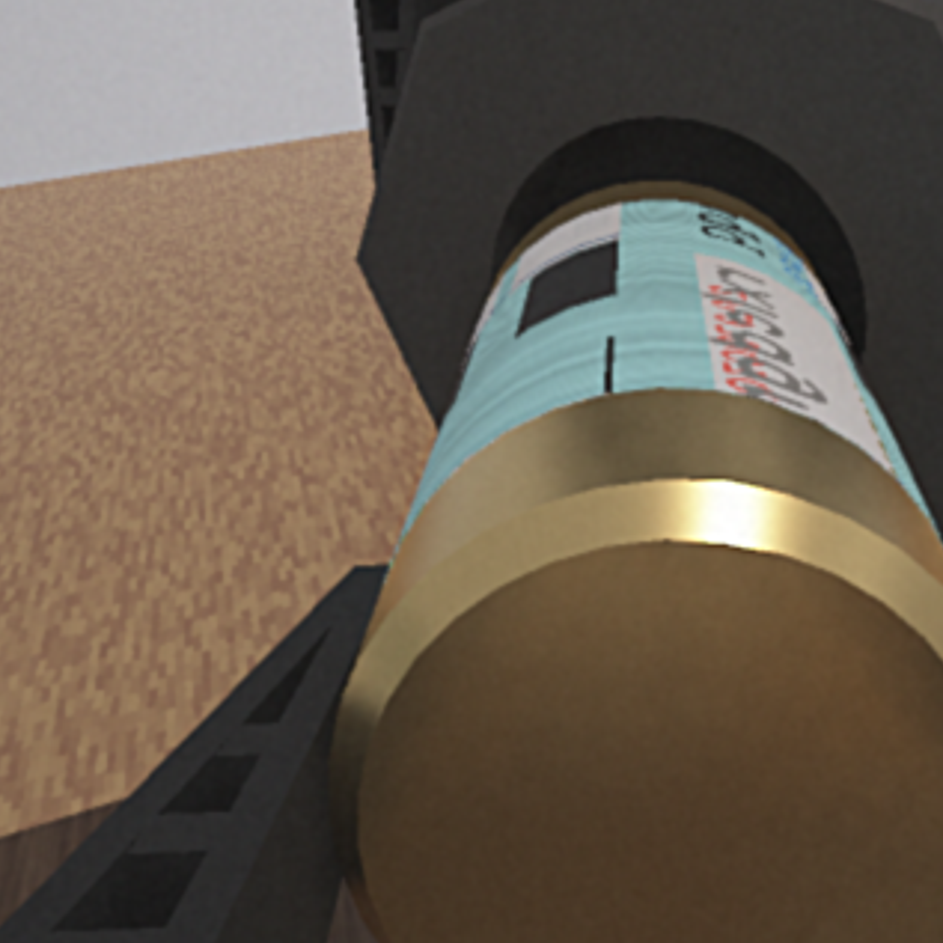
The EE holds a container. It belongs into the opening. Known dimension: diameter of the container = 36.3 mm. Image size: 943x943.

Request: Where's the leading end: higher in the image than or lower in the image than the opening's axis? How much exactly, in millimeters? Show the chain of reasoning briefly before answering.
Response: Leading end at [656, 345], opening at [669, 308]
Gap along the axis ≈ 5.1 mm
Pushed straight in, it lands at [669, 328]
Its miss has a component of 20.1 px down in the image
Scale that way ≈ 8.72 px/mm
Offset = 20.1 / 8.72 = 2.3 mm
Final answer: 2.3 mm lower
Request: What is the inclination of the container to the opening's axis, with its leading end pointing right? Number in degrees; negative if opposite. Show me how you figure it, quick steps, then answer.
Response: Leading end at [656, 345]
50 mm back along its center line: [669, 632]
If it were straight, that would be at [438, 626]
The difference has a component of 222.0 px right
At about 14.65 px/mm, that's 222.0 / 14.65 = 15.2 mm
Its rear end leans asin(15.2 / 50) = 18° that way, so its leading end points left
Final answer: -18
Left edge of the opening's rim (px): [490, 287]
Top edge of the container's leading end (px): [657, 195]
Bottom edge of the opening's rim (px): [668, 485]
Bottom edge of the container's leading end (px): [655, 487]
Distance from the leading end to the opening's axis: 2.3 mm
